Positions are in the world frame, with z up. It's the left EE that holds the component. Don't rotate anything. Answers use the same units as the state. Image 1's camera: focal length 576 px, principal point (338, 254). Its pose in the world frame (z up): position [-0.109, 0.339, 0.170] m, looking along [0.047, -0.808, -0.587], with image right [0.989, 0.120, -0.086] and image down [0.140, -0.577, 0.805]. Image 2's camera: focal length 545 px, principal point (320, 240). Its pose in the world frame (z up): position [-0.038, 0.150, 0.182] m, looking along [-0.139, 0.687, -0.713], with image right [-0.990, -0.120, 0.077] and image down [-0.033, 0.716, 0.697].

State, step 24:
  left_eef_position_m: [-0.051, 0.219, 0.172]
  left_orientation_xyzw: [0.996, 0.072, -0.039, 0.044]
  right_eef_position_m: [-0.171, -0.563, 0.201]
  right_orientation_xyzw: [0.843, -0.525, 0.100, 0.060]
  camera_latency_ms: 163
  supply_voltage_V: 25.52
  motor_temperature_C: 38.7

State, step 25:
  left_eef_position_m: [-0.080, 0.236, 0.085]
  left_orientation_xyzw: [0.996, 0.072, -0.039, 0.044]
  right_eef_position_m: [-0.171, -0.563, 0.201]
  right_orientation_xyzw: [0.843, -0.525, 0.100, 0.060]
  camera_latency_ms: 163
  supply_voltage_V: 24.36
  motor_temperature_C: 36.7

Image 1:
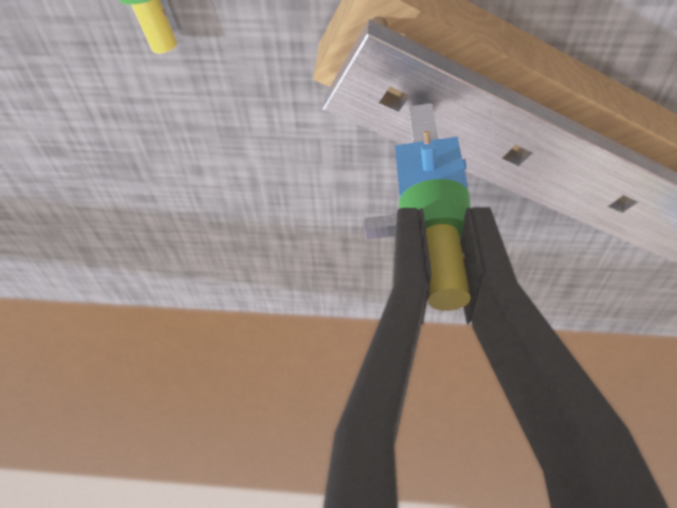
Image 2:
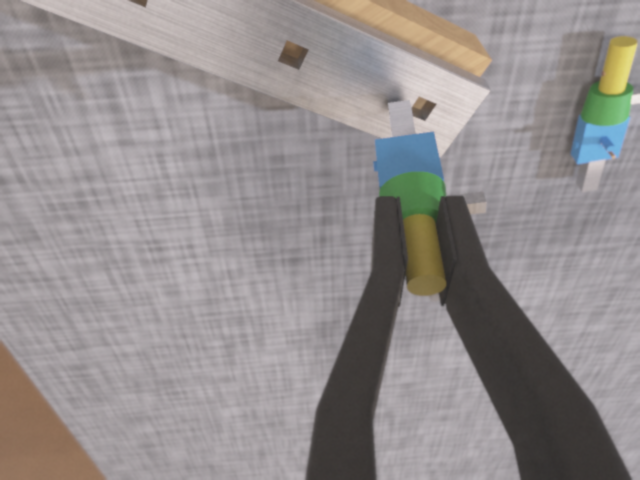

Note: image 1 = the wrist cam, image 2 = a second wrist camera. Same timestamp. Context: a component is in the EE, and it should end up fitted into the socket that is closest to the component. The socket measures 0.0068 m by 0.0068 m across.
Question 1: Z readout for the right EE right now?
0.201
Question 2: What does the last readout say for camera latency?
163 ms
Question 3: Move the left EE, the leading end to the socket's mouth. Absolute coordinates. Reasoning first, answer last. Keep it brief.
Now at [-0.080, 0.236, 0.085]
Move by [-0.008, 0.001, -0.003]
x: -0.080 - 0.008 = -0.088
y: 0.236 + 0.001 = 0.237
z: 0.085 - 0.003 = 0.082
=> [-0.088, 0.237, 0.082]
